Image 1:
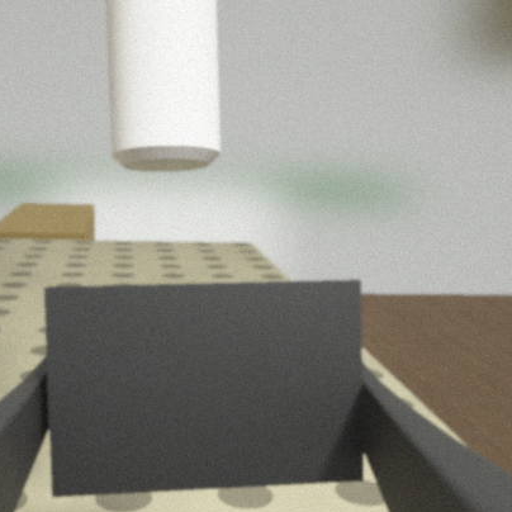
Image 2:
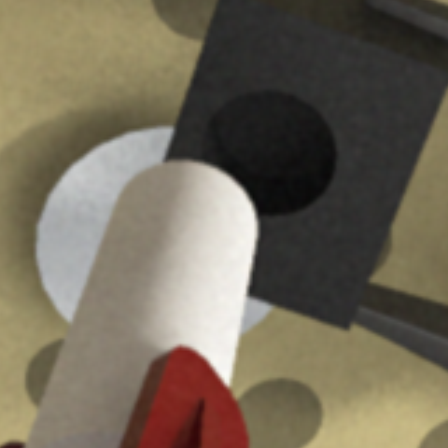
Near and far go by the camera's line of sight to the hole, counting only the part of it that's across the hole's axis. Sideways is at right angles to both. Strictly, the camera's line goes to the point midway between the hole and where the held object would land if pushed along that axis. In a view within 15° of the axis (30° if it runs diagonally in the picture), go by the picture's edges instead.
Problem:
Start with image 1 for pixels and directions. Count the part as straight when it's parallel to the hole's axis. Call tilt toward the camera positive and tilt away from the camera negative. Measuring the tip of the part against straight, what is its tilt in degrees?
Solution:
-2°
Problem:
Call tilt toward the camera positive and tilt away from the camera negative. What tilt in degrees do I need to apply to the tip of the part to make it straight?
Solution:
+2°
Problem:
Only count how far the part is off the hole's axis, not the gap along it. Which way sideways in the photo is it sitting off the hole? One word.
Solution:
left
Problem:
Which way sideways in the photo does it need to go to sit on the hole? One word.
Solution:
right
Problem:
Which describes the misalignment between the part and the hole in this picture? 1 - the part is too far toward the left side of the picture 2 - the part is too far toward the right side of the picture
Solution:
1
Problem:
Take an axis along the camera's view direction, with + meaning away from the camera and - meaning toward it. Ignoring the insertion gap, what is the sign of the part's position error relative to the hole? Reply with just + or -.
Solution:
+
